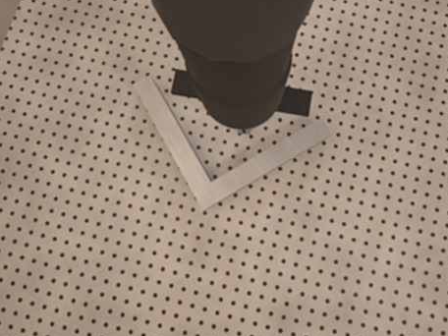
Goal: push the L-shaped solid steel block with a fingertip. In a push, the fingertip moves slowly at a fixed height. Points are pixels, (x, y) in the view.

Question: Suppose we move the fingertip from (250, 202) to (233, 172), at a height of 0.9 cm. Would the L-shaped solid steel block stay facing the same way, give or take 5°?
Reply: Yes.
